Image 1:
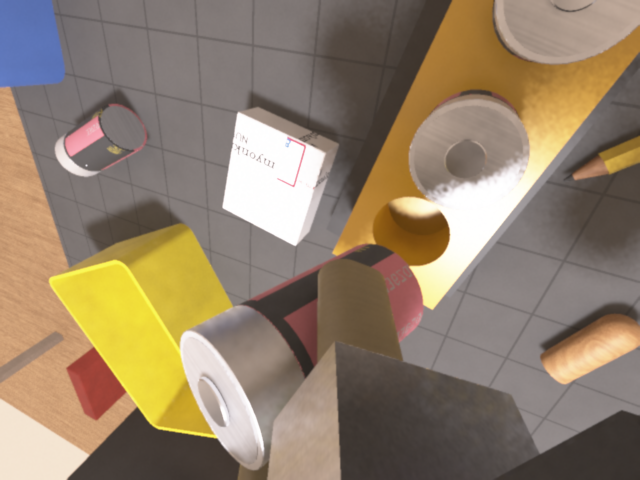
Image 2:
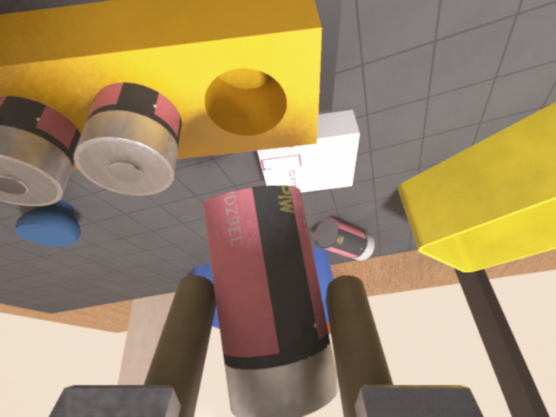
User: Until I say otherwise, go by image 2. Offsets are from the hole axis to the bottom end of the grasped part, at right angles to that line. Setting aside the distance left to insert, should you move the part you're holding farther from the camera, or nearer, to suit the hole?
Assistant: Nearer

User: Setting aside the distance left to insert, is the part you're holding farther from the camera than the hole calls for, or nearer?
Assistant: Farther

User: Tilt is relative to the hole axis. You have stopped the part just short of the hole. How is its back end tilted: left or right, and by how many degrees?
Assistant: Right, 8°

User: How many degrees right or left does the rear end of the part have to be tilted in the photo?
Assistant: 8° left.

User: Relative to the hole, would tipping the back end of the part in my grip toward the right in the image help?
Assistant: No

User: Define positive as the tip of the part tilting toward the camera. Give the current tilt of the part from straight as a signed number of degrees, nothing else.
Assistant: 20

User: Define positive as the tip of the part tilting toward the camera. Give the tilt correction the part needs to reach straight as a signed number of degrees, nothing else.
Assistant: -20

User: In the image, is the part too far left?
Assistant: No

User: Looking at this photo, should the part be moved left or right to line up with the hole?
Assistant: It should be moved left.
